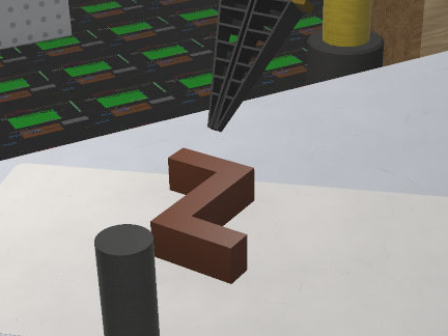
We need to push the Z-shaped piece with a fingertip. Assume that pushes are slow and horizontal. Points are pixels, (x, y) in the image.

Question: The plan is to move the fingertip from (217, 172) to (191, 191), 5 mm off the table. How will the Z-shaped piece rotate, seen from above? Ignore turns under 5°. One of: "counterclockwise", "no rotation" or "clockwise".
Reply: counterclockwise
